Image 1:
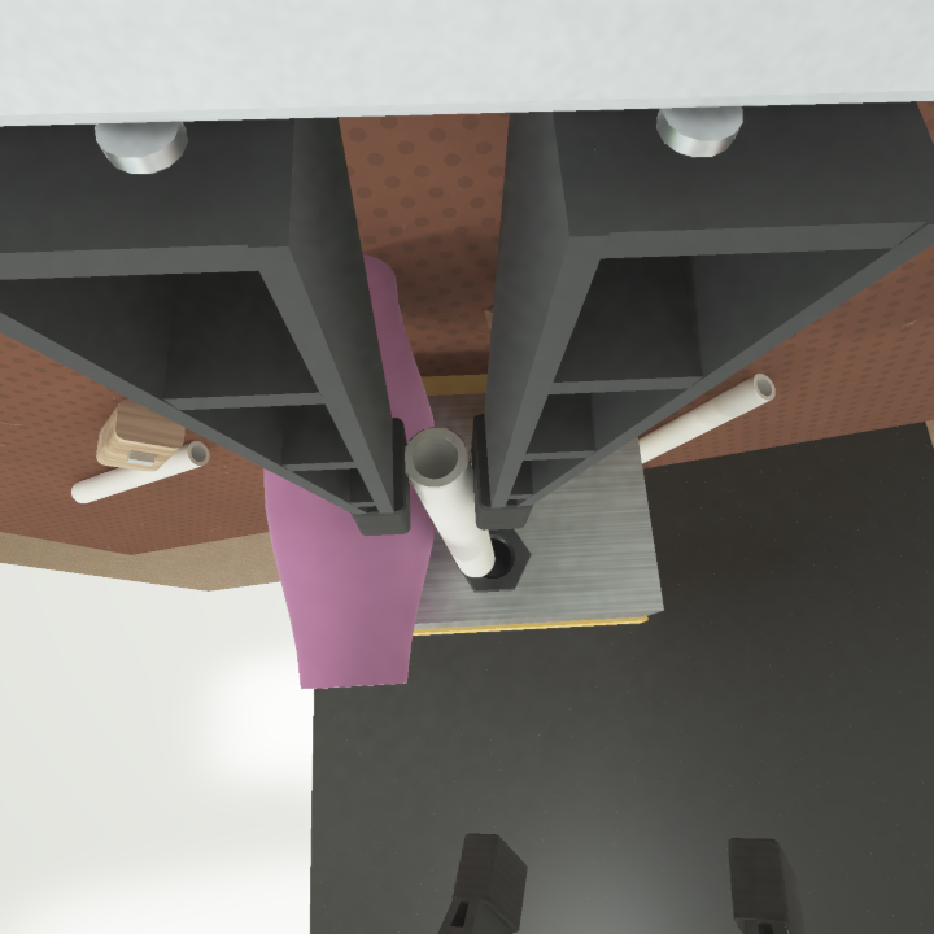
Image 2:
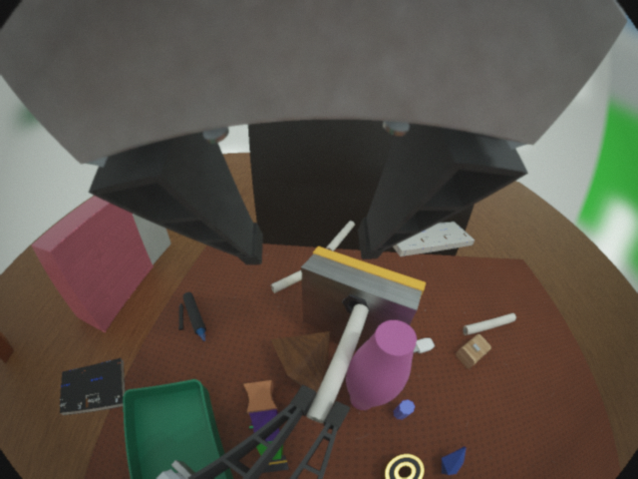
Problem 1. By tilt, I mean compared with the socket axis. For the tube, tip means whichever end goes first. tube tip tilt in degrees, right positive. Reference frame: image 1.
6
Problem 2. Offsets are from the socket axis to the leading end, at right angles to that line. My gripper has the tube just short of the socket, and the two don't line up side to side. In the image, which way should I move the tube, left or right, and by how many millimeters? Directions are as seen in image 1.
Right, 6.0 mm
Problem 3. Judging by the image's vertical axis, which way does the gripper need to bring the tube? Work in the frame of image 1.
Up
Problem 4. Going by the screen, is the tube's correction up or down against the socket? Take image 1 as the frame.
The correction is up on the screen.
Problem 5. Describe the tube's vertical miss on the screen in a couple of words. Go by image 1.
Too far down
